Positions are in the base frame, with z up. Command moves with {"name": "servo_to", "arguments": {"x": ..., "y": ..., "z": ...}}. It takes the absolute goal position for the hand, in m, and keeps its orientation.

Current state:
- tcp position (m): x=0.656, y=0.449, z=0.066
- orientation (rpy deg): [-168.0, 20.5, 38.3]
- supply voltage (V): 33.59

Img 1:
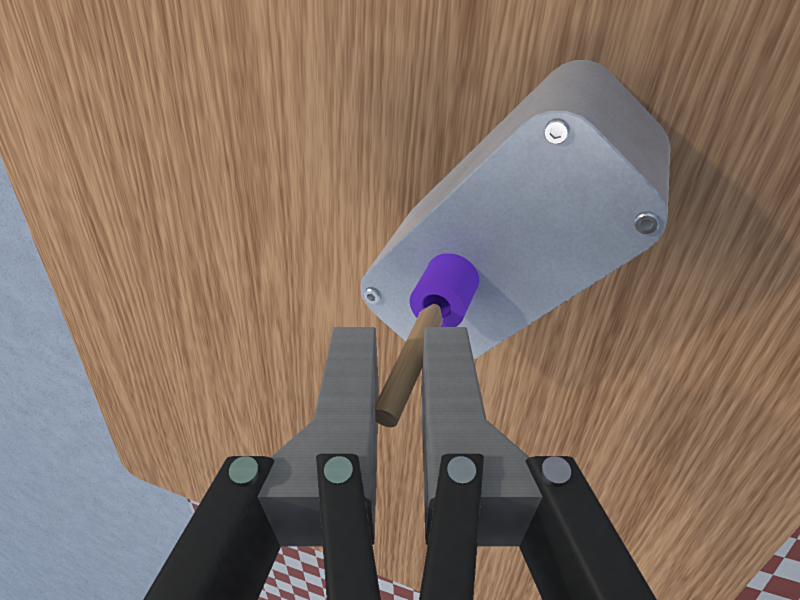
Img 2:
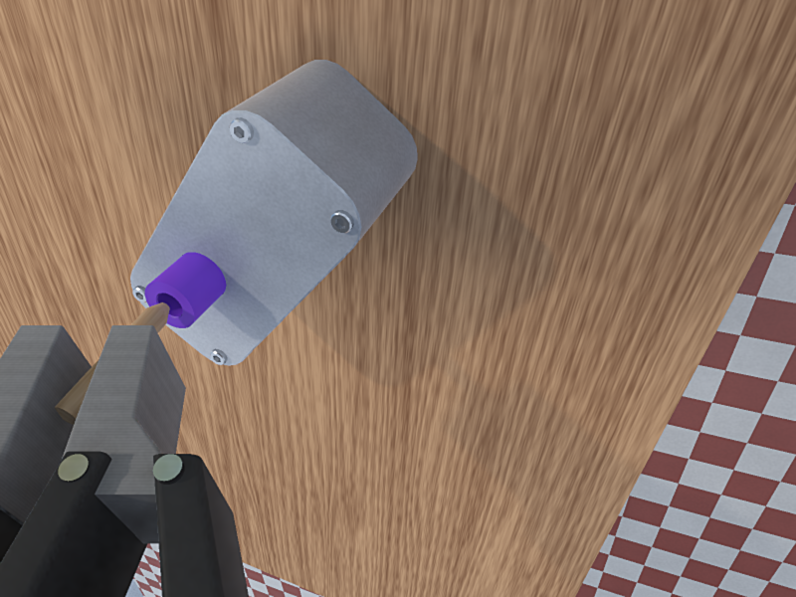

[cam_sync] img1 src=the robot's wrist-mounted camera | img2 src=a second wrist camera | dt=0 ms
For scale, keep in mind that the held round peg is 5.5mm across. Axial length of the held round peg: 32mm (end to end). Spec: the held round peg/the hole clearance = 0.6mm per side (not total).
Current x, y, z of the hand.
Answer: x=0.656, y=0.449, z=0.066
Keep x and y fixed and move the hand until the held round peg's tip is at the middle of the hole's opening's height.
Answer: {"name": "servo_to", "arguments": {"x": 0.656, "y": 0.449, "z": 0.065}}
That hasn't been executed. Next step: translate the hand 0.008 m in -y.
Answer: {"name": "servo_to", "arguments": {"x": 0.656, "y": 0.441, "z": 0.066}}
